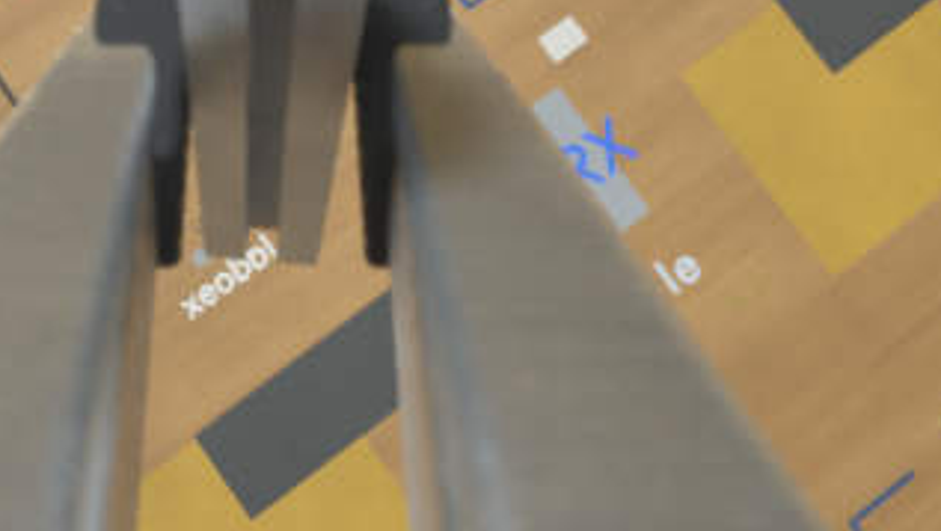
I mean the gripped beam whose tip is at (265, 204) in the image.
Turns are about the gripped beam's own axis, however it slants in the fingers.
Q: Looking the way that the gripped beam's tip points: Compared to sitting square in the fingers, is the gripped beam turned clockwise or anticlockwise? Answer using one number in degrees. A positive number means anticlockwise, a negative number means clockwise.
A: -5
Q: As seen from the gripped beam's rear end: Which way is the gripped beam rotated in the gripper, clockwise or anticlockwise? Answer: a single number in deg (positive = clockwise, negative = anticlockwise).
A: 5
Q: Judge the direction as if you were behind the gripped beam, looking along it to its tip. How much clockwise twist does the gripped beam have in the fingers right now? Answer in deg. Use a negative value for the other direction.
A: 5
